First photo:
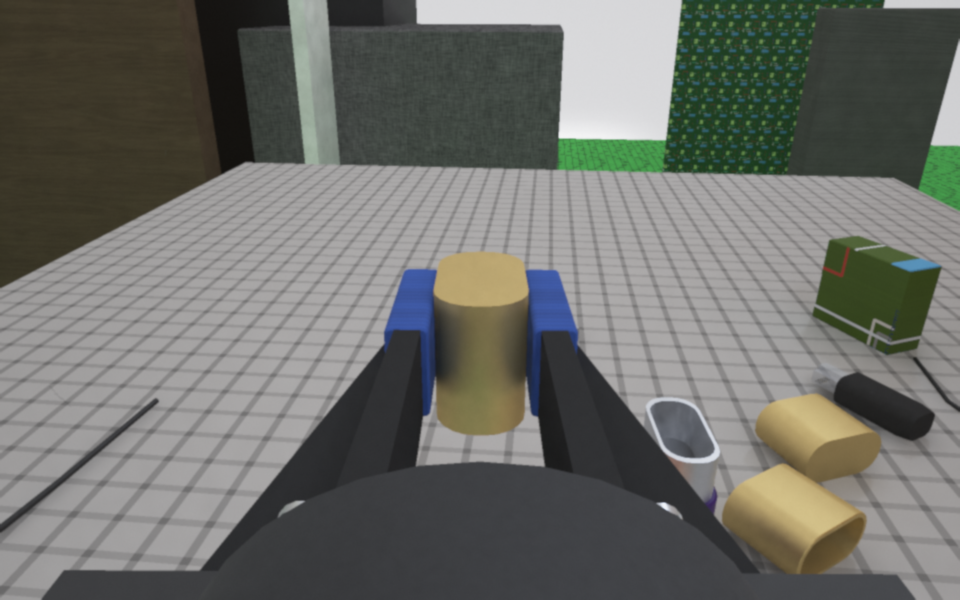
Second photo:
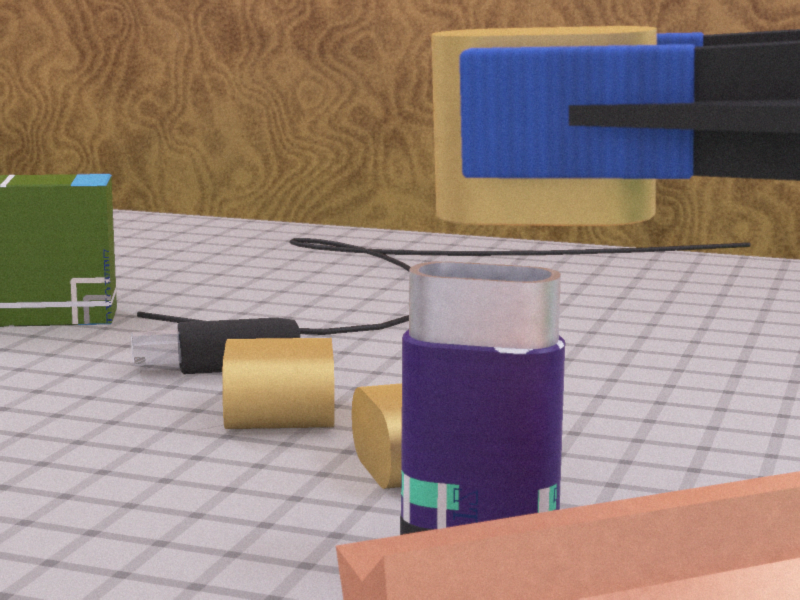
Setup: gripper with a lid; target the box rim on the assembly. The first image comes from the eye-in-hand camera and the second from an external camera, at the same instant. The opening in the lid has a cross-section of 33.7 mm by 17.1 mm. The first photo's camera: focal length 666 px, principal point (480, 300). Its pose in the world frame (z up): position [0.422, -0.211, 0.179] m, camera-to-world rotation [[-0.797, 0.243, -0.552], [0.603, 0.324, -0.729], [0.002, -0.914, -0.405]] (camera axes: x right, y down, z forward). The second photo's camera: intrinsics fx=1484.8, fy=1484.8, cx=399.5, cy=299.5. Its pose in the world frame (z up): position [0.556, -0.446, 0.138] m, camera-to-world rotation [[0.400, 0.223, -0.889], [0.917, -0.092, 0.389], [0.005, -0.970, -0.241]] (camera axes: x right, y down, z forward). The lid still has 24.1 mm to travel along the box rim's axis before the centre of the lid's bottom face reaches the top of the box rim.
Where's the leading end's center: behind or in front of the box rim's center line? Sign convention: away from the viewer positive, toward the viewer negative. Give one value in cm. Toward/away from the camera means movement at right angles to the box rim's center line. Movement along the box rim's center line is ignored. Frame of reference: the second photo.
-6.1

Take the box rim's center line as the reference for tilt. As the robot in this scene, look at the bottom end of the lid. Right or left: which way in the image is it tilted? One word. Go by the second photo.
right

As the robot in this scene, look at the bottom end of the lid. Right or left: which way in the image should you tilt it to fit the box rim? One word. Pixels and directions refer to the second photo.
left
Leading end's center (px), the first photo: (480, 394)
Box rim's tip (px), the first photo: (681, 427)
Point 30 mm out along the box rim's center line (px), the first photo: (694, 335)
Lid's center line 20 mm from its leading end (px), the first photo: (481, 320)
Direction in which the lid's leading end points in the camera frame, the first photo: [0.00, 0.93, 0.37]
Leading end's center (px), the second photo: (544, 214)
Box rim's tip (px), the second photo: (484, 271)
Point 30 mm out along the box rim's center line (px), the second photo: (487, 132)
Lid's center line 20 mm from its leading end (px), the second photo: (543, 97)
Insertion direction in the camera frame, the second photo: [-0.01, 0.97, 0.24]
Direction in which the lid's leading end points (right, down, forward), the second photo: [0.03, 0.97, 0.23]
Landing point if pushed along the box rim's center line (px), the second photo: (540, 350)
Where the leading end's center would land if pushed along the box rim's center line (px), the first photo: (480, 473)
